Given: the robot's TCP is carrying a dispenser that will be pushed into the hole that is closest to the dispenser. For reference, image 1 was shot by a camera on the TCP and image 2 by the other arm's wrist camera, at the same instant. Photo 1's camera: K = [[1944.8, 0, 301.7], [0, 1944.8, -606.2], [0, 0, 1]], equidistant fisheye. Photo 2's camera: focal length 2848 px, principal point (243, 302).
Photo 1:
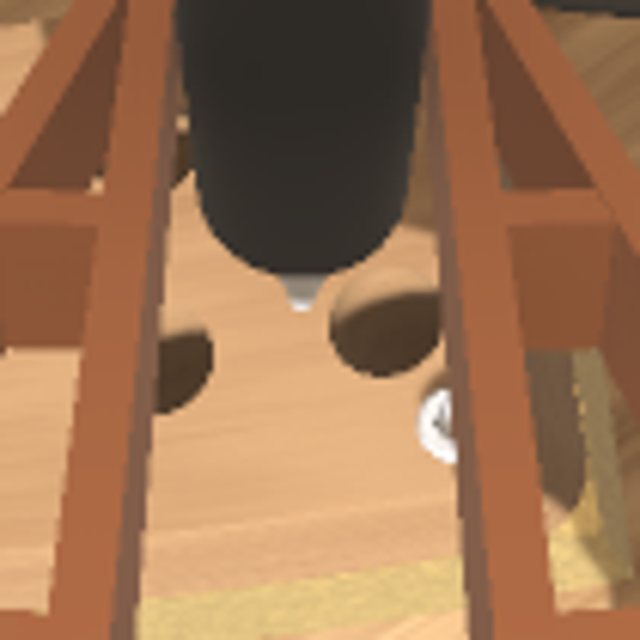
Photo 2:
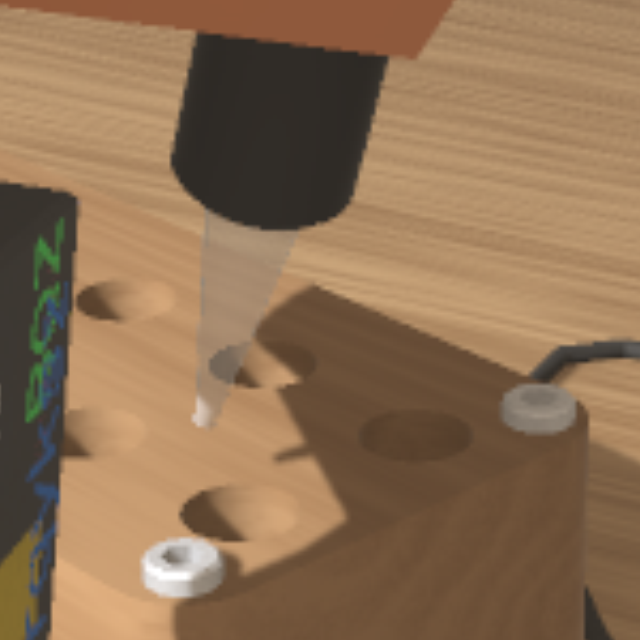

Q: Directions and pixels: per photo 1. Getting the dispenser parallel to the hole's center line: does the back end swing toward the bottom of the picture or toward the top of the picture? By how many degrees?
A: 2° down
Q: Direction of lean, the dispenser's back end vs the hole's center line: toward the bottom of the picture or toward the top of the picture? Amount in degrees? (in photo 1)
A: 2° up
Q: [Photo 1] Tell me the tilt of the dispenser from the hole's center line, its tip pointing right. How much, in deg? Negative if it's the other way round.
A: -18
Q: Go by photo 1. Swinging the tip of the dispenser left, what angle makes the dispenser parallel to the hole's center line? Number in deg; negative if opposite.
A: -18
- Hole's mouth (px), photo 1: (386, 320)
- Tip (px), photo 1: (302, 302)
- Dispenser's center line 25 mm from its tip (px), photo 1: (302, 192)
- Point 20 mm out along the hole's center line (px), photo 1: (315, 252)
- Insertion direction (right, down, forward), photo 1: [0.31, 0.66, 0.69]
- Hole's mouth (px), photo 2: (240, 512)
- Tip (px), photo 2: (205, 421)
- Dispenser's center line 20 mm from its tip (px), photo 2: (247, 240)
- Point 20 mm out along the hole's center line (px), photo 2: (233, 301)
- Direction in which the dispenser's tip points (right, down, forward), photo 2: [-0.18, 0.78, 0.60]
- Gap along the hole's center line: 0.0065 m
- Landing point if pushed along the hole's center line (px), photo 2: (207, 487)
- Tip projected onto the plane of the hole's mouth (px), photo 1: (325, 322)
